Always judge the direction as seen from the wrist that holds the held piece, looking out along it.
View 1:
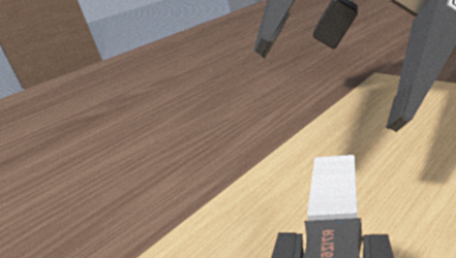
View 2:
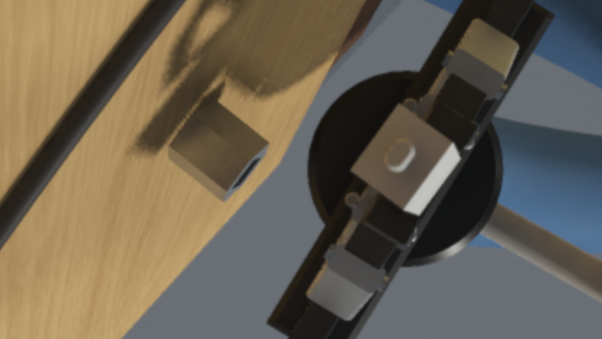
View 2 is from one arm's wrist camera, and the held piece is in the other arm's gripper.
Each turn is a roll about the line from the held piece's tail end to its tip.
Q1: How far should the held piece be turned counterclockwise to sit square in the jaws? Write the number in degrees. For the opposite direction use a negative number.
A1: -5
